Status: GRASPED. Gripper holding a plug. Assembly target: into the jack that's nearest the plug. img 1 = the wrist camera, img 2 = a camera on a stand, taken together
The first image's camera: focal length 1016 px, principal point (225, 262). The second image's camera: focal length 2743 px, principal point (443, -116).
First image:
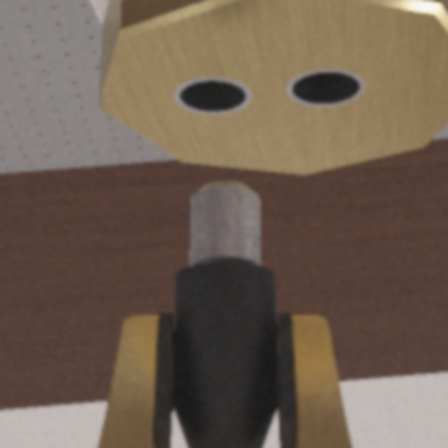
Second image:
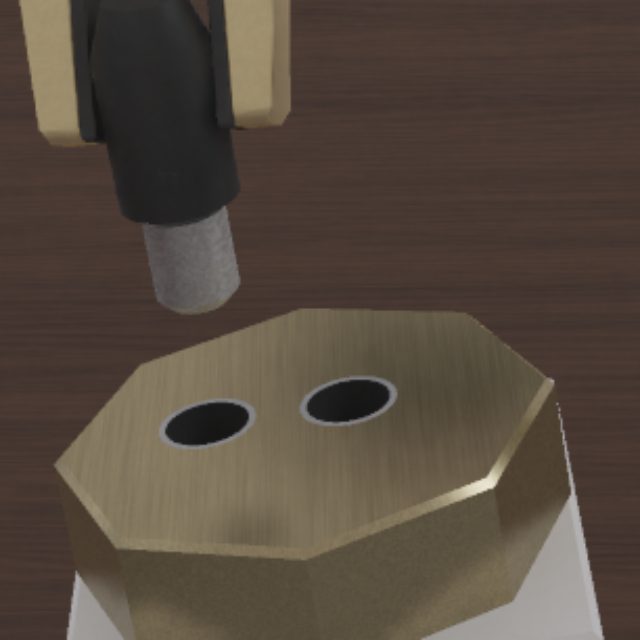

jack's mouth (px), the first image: (213, 96)
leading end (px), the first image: (225, 190)
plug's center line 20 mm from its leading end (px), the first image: (225, 316)
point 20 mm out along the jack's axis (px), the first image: (212, 213)
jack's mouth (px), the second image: (207, 423)
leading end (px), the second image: (200, 300)
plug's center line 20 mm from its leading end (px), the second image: (171, 151)
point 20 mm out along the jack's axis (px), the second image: (178, 279)
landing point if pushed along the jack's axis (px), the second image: (223, 418)
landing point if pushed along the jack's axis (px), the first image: (225, 93)
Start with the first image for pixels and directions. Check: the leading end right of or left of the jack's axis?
right
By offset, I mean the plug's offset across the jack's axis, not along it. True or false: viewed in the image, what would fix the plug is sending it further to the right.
False
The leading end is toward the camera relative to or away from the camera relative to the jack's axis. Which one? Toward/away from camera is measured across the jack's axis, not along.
toward
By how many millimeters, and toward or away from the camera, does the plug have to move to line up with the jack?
1.0 mm away from the camera.
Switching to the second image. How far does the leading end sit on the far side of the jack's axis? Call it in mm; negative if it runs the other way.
0.4
